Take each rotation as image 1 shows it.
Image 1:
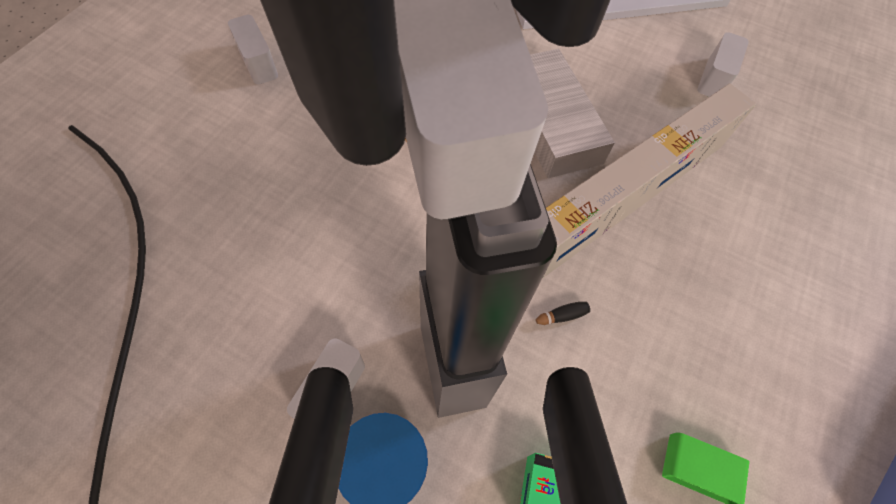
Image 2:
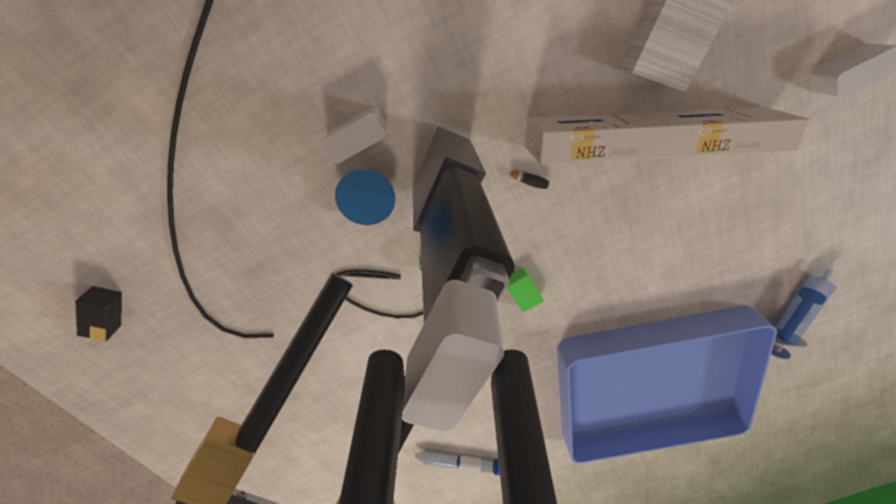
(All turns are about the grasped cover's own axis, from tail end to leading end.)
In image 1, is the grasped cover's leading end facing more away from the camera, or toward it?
Away
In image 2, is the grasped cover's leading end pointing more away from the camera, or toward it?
Away
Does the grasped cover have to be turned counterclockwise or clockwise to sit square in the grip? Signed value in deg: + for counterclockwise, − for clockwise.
22
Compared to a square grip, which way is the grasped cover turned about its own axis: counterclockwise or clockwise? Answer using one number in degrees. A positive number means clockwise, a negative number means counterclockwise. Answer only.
22
